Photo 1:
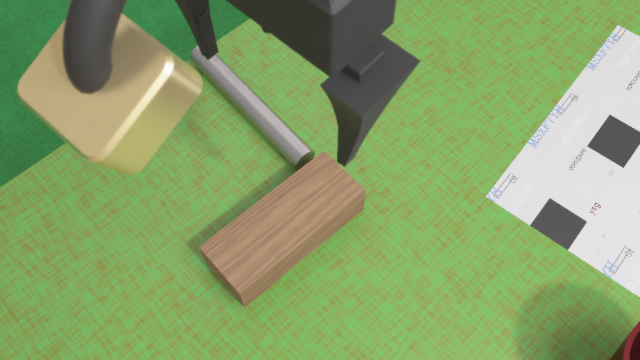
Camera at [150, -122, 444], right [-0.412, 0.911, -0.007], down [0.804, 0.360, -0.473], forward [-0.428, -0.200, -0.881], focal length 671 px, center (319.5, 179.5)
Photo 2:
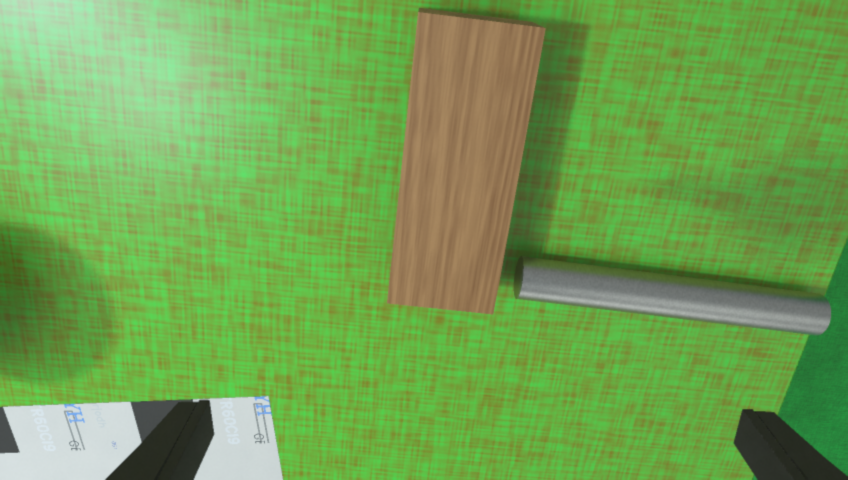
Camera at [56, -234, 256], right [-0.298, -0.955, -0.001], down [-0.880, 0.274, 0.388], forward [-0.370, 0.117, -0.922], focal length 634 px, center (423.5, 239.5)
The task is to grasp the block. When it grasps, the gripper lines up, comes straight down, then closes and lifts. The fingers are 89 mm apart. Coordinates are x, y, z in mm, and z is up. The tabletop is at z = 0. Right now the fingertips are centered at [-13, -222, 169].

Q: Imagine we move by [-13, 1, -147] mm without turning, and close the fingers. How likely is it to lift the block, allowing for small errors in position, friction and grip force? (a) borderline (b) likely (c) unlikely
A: b

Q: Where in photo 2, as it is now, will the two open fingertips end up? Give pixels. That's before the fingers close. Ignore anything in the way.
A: [340, 199] and [567, 203]

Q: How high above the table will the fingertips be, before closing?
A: 22 mm

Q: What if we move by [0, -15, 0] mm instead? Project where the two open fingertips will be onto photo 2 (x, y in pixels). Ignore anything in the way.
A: [292, 395] and [824, 404]

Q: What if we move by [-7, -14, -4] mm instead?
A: [308, 412] and [809, 420]
